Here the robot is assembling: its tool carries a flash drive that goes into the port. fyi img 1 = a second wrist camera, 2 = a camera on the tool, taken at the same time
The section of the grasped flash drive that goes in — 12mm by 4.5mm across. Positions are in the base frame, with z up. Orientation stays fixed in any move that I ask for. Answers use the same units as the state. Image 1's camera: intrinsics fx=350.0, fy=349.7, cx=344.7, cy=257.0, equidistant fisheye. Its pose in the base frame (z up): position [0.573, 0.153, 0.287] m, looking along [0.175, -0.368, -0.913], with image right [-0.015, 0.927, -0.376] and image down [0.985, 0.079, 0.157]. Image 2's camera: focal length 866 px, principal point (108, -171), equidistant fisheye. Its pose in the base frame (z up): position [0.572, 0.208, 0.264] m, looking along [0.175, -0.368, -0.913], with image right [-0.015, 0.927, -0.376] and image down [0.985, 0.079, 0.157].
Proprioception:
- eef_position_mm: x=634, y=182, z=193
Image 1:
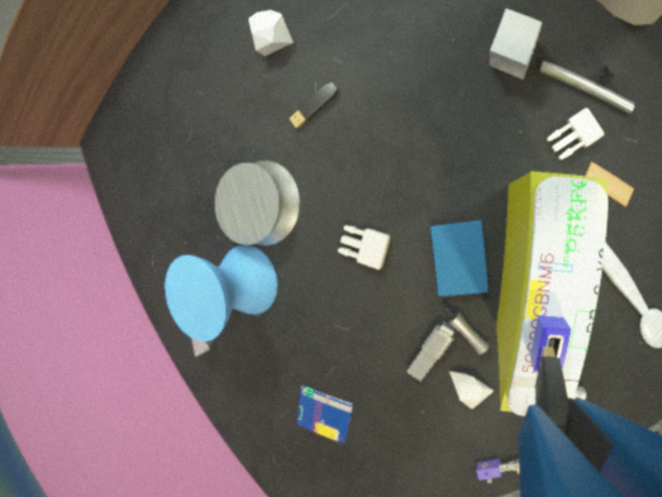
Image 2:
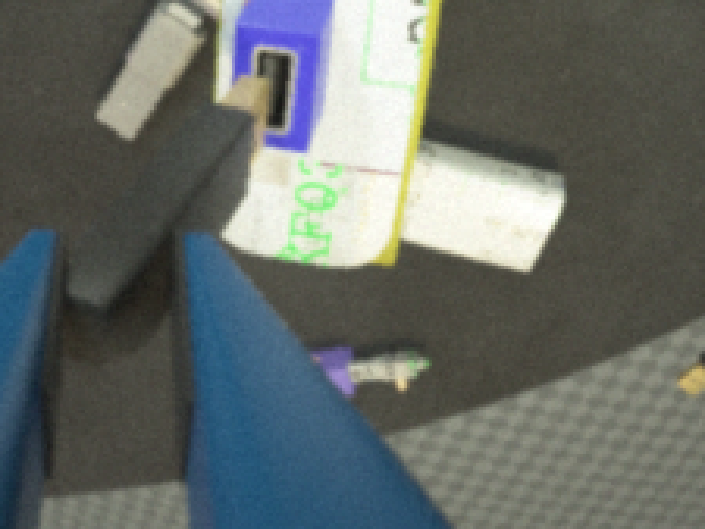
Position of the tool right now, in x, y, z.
x=634, y=182, z=193
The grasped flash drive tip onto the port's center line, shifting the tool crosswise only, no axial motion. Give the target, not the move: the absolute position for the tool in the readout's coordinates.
x=630, y=185, z=193
